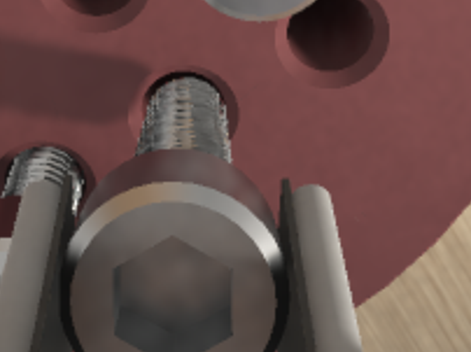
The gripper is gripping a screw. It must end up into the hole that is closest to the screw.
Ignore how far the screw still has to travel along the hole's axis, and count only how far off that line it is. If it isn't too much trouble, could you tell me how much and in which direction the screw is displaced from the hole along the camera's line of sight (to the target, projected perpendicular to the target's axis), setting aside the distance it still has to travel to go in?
3.2 mm toward the camera

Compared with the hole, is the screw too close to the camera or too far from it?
Too close

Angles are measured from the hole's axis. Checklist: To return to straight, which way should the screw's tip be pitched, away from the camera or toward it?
The tip should be pitched 15° toward the camera.

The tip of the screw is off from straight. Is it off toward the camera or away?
away
